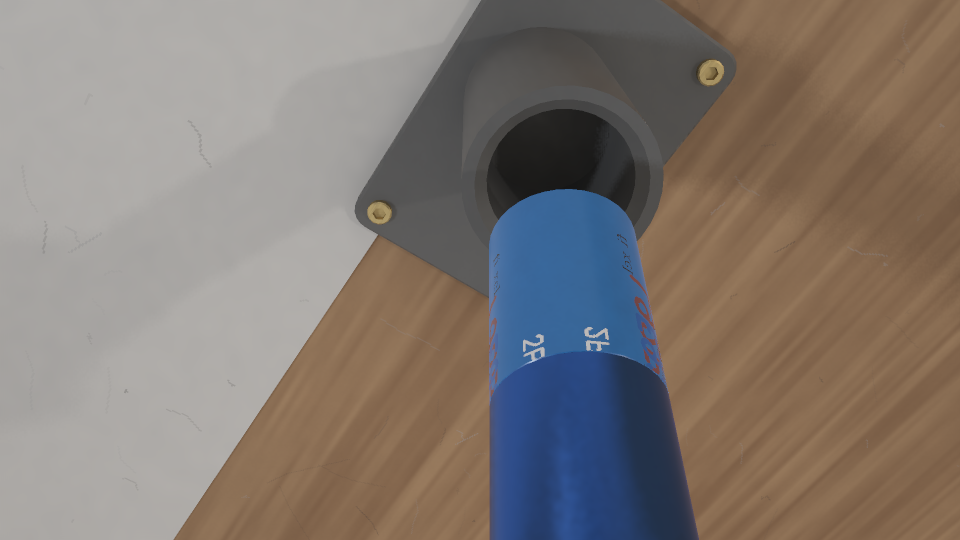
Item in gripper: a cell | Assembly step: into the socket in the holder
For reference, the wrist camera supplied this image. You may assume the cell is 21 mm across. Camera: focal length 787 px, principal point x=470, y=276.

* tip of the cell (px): x=561, y=245
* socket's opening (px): x=562, y=186
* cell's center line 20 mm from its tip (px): x=572, y=350
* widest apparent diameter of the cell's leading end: 146 px
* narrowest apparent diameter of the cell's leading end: 108 px
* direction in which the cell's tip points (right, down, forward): [0.02, -0.69, 0.72]
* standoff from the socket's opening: 11.6 mm
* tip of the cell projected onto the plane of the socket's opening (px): x=554, y=214
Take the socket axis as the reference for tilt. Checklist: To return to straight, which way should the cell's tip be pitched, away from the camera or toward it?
The tip should be pitched 16° away from the camera.
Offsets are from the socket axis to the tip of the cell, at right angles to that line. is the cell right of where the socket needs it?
no
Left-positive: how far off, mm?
2.3 mm
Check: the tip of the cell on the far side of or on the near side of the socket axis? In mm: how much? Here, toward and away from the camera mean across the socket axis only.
4.2 mm to the far side
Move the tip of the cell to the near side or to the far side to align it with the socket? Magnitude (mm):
4.2 mm to the near side
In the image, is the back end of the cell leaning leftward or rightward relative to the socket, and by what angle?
Leftward, 6°
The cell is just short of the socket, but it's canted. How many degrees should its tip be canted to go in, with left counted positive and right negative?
+6°
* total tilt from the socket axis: 17°
